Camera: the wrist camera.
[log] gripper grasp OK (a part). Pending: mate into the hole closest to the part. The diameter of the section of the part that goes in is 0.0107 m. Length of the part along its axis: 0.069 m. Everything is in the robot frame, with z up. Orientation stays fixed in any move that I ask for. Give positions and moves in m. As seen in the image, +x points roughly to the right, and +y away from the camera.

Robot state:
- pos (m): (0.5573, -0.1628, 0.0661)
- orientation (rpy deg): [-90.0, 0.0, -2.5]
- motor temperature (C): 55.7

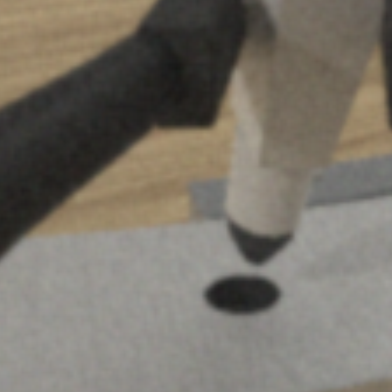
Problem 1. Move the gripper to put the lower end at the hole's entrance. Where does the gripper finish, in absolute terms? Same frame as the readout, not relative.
(0.5549, -0.1627, 0.0589)
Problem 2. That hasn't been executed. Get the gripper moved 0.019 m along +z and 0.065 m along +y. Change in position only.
(0.0000, 0.0650, 0.0190)
